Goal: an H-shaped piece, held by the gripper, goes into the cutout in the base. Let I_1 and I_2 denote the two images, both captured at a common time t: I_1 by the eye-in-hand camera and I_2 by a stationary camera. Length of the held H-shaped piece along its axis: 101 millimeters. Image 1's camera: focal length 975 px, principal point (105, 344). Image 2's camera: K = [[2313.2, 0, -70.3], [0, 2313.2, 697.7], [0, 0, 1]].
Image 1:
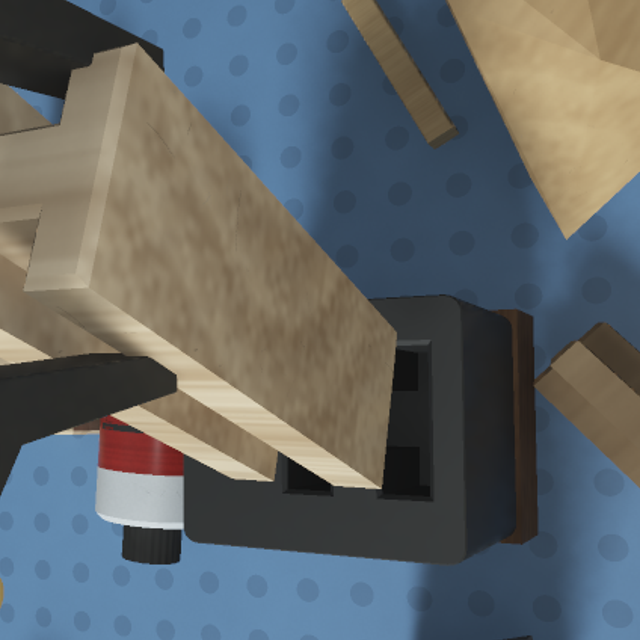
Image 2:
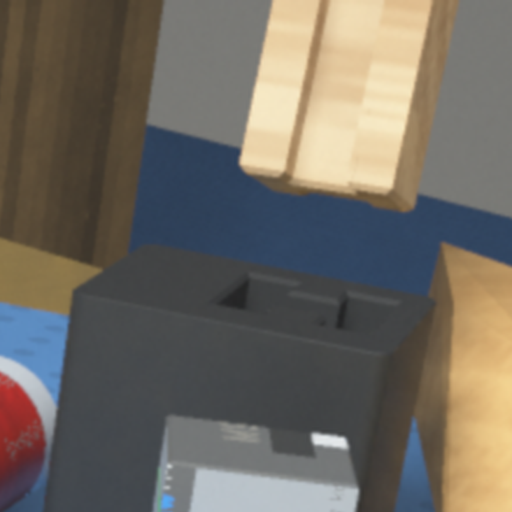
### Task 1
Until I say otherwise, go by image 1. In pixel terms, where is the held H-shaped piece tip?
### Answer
(315, 409)
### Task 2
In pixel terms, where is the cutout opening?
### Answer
(353, 419)
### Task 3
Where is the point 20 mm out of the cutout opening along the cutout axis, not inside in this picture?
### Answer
(320, 420)
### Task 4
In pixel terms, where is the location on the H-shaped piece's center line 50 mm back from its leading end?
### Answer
(198, 320)
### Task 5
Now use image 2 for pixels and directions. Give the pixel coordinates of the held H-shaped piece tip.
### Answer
(327, 192)
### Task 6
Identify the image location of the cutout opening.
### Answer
(306, 302)
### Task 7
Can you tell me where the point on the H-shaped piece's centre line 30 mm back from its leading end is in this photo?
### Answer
(358, 43)
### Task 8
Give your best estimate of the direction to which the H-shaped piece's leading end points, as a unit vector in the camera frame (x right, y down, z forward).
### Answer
[-0.19, 0.97, 0.14]
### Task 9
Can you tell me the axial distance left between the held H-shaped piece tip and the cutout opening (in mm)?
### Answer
22.4 mm
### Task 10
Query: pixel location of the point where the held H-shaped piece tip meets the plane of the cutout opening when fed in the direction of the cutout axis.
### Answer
(308, 299)
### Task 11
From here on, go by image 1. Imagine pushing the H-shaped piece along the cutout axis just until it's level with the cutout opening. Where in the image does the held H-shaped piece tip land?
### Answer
(353, 409)
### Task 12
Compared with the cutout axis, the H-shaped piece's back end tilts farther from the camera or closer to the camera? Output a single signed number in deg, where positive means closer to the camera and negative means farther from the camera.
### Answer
-1
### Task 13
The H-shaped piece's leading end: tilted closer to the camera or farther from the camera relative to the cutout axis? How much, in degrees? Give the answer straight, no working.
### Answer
Closer, 1°
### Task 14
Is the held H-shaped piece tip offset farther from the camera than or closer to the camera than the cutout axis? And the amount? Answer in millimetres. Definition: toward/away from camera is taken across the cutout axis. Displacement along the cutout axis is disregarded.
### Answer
Farther, 0.1 mm
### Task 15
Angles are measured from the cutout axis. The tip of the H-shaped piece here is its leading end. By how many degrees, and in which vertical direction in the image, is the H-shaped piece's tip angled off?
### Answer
16° down
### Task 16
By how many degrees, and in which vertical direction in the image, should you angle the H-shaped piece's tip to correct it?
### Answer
16° up
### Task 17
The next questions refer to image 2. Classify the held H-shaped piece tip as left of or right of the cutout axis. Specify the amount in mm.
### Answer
Right, 0.3 mm
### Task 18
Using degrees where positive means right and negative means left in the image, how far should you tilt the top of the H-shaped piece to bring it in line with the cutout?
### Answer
-2°
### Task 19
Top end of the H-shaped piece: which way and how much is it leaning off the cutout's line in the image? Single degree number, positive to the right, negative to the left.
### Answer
2°
